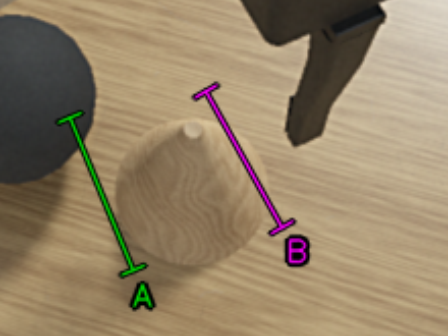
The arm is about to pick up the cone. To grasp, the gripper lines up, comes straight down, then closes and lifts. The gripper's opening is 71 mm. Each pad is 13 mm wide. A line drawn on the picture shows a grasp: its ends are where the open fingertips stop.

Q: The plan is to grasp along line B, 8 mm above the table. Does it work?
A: No.
